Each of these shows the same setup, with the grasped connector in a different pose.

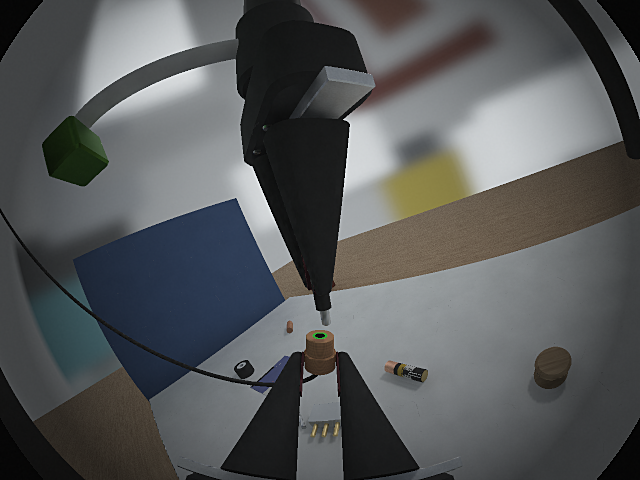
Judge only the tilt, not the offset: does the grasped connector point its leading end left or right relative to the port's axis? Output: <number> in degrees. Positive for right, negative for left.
10

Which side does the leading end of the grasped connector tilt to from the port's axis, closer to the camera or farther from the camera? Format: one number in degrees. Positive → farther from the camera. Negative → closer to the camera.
2
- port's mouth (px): [319, 335]
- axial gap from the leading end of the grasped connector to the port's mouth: 9.2 mm

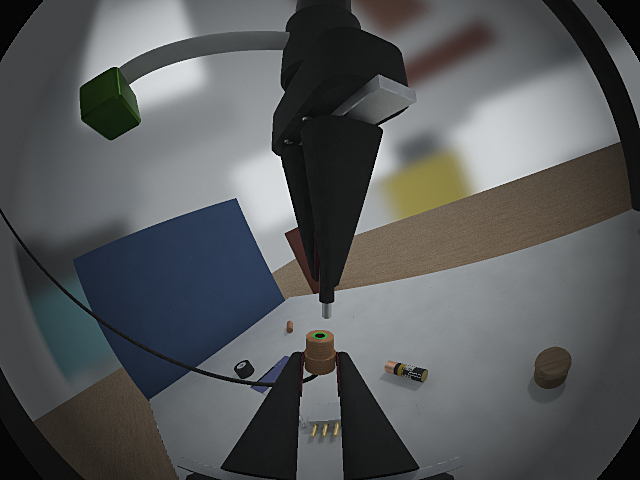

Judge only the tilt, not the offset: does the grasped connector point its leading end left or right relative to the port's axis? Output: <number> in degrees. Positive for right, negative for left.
0

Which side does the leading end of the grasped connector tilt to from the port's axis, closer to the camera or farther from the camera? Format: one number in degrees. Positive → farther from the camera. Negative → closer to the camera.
0
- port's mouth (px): [319, 335]
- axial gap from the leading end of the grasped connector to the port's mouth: 11.8 mm
